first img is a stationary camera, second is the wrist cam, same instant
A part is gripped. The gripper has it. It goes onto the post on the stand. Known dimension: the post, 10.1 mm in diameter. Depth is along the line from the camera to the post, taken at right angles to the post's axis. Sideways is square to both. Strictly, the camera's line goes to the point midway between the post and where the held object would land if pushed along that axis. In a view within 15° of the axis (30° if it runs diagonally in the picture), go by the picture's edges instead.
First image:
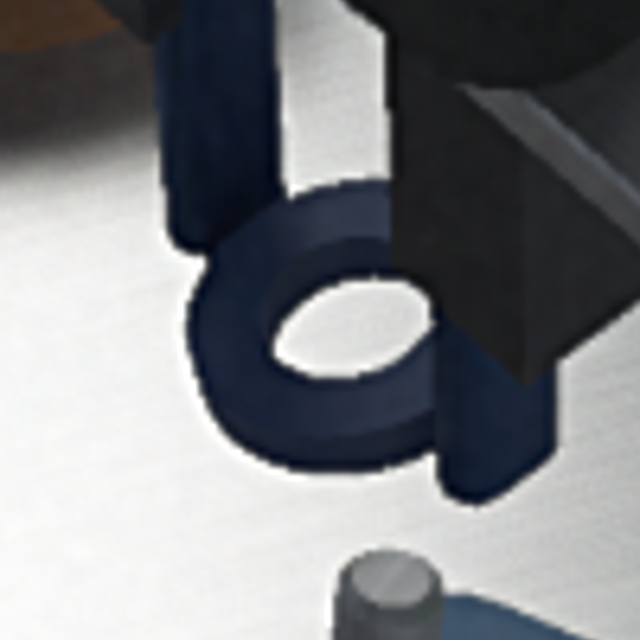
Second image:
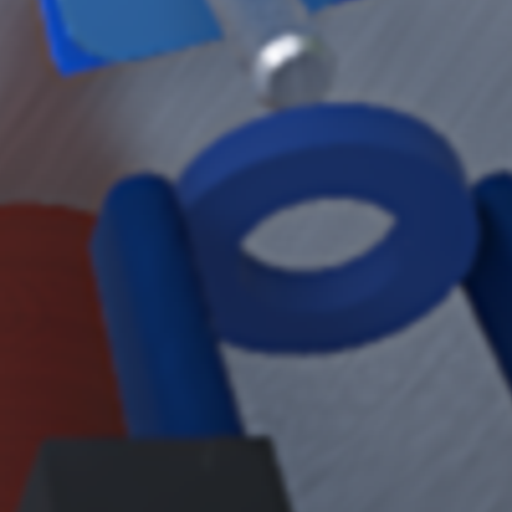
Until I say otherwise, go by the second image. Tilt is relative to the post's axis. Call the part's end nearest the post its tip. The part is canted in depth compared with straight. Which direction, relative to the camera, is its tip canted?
Toward the camera
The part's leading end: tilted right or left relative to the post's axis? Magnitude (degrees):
right, 13°
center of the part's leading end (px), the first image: (361, 348)
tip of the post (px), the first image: (391, 577)
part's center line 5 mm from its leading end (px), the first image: (350, 312)
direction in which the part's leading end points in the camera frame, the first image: [0.20, 0.59, 0.78]
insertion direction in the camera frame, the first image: [-0.06, 0.67, 0.74]
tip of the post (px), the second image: (298, 80)
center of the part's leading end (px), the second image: (316, 214)
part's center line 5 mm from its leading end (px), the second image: (320, 251)
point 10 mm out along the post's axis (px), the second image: (322, 121)
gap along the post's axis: 26.3 mm
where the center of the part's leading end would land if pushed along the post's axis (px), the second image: (255, 92)
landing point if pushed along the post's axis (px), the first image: (342, 555)
